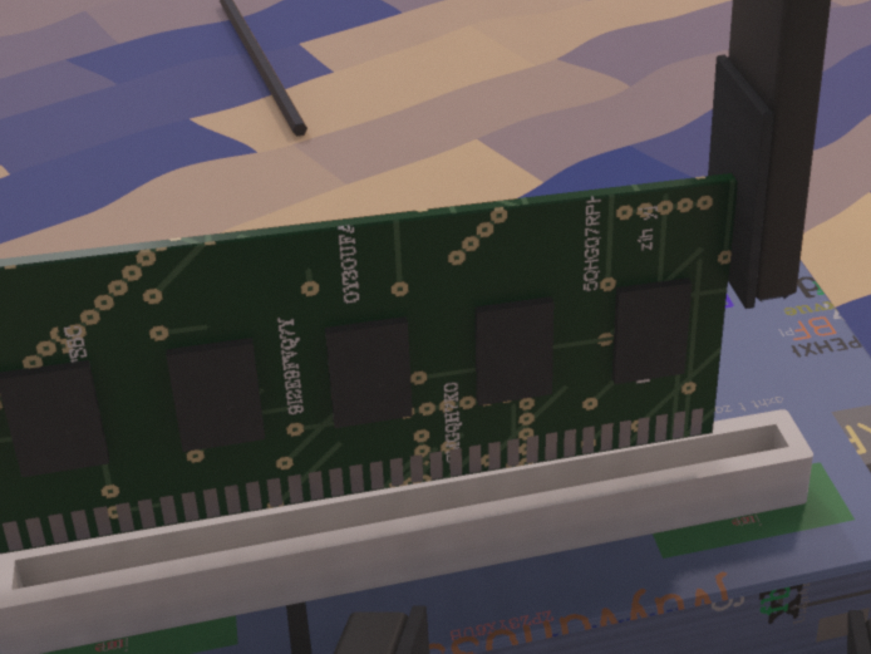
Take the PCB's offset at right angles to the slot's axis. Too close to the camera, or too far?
Too close.
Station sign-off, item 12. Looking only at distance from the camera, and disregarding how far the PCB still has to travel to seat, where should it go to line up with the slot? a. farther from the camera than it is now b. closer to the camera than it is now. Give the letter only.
a
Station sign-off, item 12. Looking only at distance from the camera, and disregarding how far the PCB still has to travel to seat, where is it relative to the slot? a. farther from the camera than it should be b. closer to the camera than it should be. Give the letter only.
b
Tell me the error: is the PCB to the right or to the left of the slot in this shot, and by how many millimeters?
To the left, 8 millimeters
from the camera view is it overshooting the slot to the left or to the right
to the left
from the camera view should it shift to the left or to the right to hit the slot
to the right
